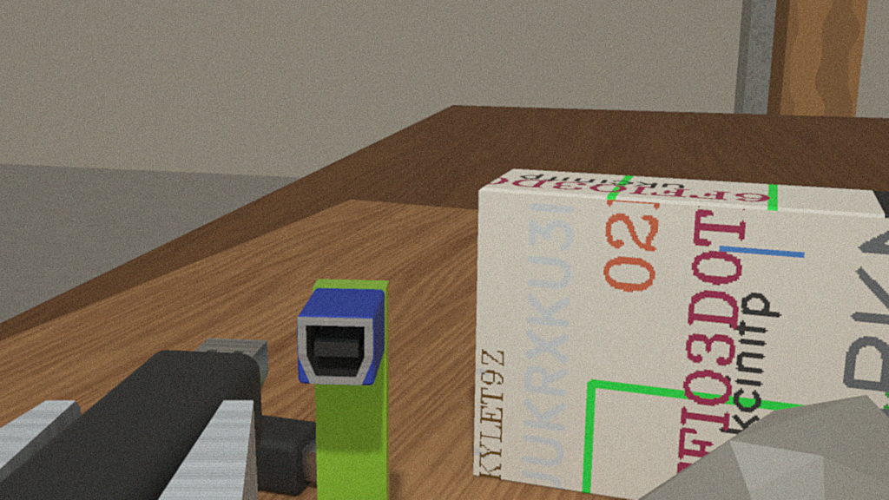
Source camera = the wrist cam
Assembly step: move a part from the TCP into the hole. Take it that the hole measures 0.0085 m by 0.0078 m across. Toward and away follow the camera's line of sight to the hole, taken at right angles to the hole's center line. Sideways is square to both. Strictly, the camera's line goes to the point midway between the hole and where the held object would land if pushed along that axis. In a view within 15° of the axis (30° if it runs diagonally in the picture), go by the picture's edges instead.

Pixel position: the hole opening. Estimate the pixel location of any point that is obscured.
(335, 351)
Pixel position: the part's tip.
(239, 364)
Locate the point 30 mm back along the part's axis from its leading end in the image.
(147, 464)
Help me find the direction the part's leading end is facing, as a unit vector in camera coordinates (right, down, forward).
[0.12, -0.23, 0.96]
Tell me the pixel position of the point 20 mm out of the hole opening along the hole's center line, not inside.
(310, 404)
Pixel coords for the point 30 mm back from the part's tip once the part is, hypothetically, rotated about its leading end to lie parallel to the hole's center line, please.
(167, 464)
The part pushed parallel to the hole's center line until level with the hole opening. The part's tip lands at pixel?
(259, 336)
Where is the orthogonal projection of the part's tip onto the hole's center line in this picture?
(322, 380)
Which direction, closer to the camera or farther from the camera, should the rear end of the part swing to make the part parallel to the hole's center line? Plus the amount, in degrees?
closer, 2 degrees
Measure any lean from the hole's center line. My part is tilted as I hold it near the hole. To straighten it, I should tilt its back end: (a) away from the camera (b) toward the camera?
b
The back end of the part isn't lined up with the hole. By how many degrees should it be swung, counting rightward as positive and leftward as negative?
+4°
